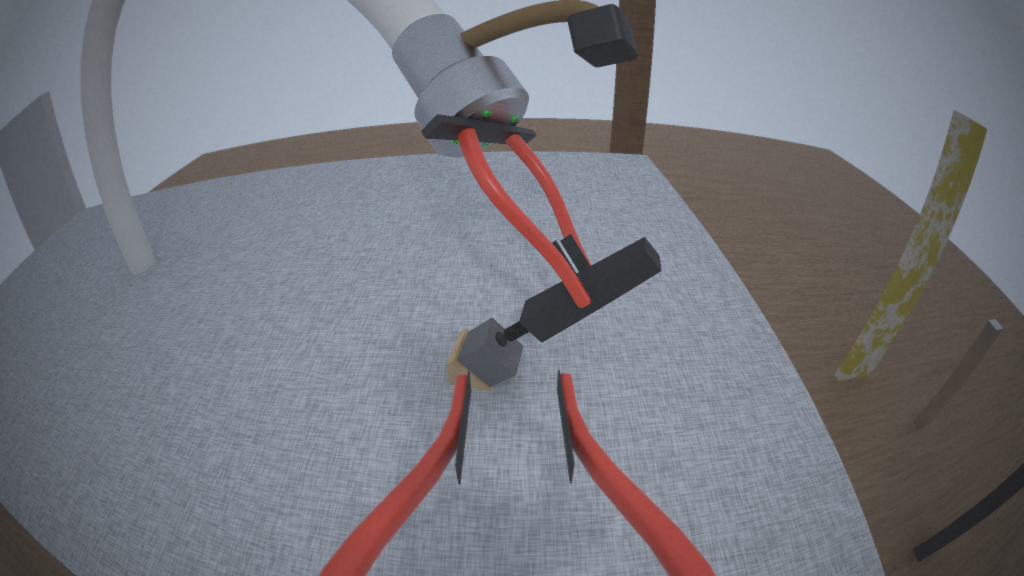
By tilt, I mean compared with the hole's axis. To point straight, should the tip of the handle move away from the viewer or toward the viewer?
toward

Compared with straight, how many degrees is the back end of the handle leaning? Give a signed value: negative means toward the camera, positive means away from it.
-2.0°

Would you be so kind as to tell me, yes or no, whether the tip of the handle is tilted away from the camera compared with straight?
Yes
